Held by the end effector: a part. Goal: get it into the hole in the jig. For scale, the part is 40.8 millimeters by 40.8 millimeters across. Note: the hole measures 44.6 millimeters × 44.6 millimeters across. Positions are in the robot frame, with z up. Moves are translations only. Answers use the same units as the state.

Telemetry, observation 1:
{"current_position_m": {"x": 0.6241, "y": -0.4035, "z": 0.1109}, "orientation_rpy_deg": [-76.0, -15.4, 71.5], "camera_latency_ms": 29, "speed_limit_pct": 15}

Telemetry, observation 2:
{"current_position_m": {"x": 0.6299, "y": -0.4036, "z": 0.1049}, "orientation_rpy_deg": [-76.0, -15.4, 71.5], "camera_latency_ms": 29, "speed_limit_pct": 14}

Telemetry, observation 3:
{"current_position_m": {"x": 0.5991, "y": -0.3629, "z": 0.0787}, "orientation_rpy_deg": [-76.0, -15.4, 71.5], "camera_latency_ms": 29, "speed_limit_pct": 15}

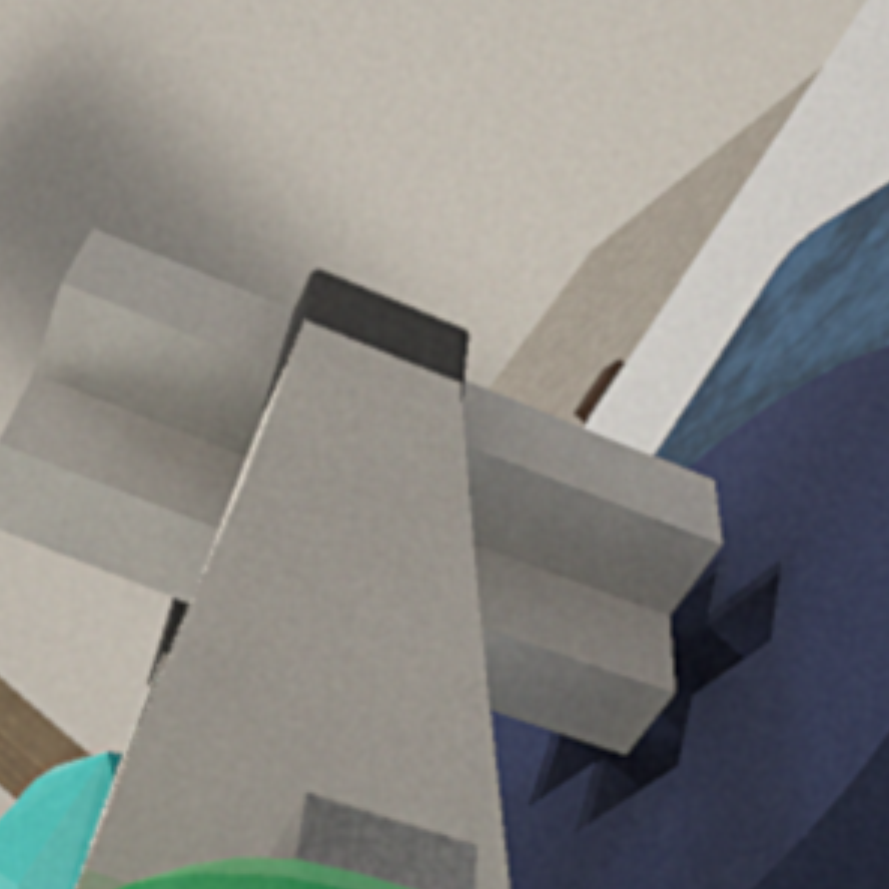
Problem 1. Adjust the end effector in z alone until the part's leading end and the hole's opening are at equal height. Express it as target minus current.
{"x": 0.0000, "y": 0.0000, "z": -0.0075}
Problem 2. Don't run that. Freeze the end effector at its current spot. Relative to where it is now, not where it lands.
{"x": 0.0000, "y": 0.0000, "z": 0.0000}
